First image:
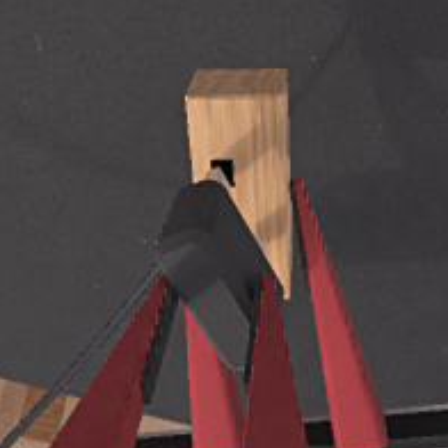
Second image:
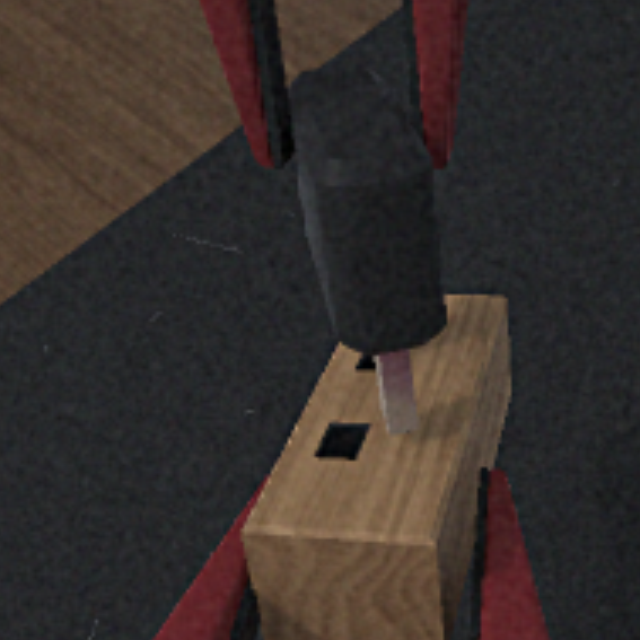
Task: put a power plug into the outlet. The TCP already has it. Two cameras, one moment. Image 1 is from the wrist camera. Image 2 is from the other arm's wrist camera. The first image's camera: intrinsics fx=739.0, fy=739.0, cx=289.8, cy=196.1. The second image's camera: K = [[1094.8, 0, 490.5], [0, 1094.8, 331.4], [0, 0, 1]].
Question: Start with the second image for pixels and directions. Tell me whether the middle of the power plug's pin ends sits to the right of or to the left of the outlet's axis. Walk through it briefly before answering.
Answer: Leading end at [386, 380], outlet at [362, 396]
Gap along the axis ≈ 2.4 mm
Pushed straight in, it lands at [387, 394]
Its miss has a component of 24.9 px to the right
Scale that way ≈ 6.83 px/mm
Offset = 24.9 / 6.83 = 3.6 mm
Answer: Right
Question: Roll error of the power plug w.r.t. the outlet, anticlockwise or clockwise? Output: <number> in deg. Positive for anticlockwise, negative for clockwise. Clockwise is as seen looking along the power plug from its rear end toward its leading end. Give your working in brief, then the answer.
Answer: Across its leading end, its midline runs from [372, 383] to [399, 378]
Matched to the outlet, that would run from [372, 380] to [399, 381]
So it's rolled about 24° anticlockwise
Answer: 24
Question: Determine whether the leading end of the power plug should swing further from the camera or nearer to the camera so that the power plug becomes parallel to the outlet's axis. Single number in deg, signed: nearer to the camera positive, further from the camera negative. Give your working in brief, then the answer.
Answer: If it were straight, the power plug would be seen about 57° from end-on
It's seen about 57° from end-on
Its rear end leans 57 - 57 = 0°
Answer: 0
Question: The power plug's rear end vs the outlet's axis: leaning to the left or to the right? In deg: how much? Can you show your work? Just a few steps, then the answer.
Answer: Leading end at [386, 380]
30 mm back along its center line: [360, 192]
If it were straight, that would be at [364, 191]
The difference has a component of 4.3 px to the left
At about 7.61 px/mm, that's 4.3 / 7.61 = 0.6 mm
Its rear end leans asin(0.6 / 30) = 1° that way, so its leading end points to the right
Answer: Left, 1°
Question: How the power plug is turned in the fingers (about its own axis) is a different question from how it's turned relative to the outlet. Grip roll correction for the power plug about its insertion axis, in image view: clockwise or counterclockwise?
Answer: clockwise
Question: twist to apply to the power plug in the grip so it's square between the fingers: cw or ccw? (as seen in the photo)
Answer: cw
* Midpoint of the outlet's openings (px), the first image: [225, 209]
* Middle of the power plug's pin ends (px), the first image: [237, 211]
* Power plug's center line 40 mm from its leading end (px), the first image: [218, 304]
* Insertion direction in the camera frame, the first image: [0.03, -0.48, 0.88]
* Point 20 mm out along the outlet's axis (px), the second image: [347, 275]
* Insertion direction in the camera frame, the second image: [0.04, 0.86, 0.51]
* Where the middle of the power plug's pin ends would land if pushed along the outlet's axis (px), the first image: [238, 207]
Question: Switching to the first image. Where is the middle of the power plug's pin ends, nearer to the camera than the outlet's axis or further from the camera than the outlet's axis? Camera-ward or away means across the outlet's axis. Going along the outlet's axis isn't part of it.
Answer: Nearer
